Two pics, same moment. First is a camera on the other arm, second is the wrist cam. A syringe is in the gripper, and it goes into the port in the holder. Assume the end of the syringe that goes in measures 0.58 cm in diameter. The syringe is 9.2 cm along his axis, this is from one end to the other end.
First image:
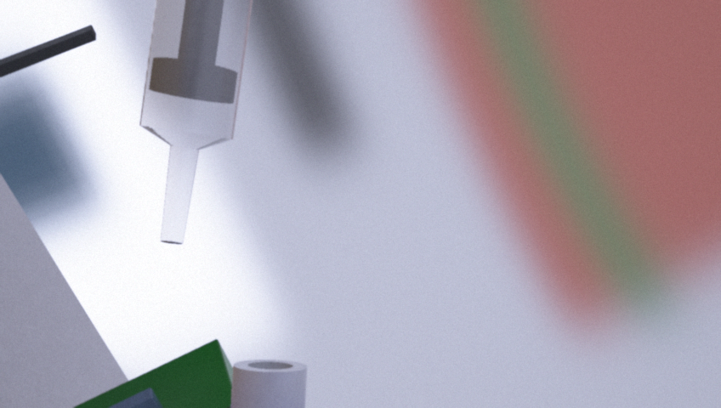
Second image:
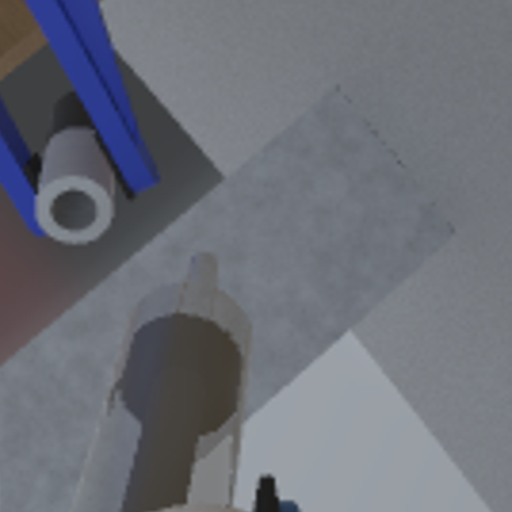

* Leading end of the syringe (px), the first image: [171, 242]
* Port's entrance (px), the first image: [270, 365]
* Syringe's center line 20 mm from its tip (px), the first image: [185, 144]
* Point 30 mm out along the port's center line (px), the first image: [278, 208]
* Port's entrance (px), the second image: [74, 210]
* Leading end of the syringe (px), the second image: [204, 264]
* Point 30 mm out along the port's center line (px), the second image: [63, 303]
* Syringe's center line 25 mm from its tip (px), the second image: [187, 347]
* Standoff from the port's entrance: 22.5 mm
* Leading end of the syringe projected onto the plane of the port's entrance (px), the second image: [199, 197]
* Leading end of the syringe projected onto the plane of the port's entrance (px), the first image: [164, 355]
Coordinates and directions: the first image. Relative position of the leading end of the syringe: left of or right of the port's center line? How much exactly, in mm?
20.3 mm left
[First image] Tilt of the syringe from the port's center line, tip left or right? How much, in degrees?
5 deg left
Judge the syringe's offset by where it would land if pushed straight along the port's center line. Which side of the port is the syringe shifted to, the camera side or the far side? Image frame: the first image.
The far side, 9.9 mm.
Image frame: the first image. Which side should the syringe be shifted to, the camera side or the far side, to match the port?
The camera side, 9.9 mm.
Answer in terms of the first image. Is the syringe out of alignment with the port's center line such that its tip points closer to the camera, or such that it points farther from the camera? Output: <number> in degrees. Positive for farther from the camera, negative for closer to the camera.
7
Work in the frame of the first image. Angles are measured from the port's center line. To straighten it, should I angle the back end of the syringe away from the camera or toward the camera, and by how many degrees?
Away from the camera, 7 degrees
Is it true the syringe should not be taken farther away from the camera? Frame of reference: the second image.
No
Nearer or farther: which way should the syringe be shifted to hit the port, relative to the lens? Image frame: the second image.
Farther
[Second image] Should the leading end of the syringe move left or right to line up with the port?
Left
